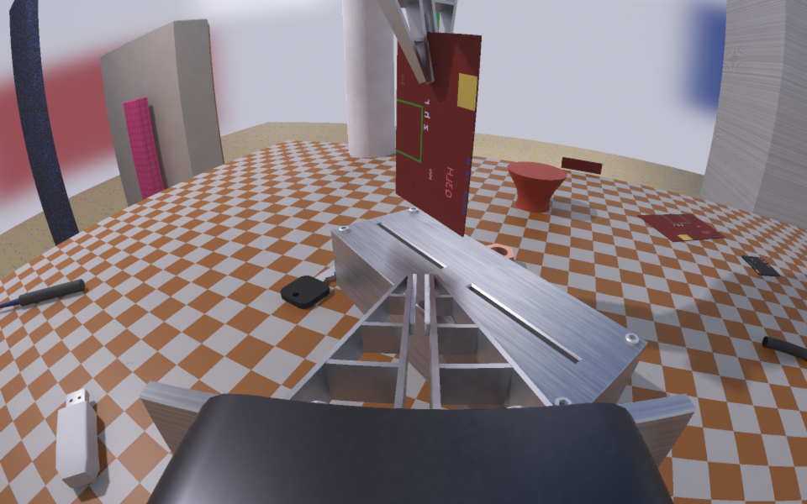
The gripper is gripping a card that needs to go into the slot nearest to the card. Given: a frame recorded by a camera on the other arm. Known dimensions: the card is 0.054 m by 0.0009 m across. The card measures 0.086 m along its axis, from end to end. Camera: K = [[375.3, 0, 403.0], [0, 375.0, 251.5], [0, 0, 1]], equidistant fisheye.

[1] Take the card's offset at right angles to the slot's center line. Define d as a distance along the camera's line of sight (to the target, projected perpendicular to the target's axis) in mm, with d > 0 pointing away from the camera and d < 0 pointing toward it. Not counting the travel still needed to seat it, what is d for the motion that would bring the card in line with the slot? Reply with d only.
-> -5.7
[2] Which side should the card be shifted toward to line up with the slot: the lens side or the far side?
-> the lens side
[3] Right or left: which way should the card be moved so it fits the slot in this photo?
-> left
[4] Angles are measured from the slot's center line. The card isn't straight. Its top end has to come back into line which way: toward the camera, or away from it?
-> away
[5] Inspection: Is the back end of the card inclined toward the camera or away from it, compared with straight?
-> The back end is inclined 4.3° toward the camera.
